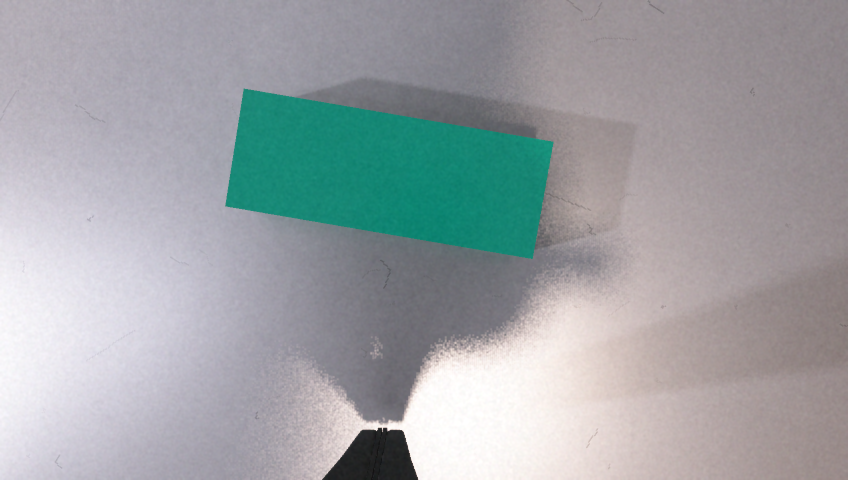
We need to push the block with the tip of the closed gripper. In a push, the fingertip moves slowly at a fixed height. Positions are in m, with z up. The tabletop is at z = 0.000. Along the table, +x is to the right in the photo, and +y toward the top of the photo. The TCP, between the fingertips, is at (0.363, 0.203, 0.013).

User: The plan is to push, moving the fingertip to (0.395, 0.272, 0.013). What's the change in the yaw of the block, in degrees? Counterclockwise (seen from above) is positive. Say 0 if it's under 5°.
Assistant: 36
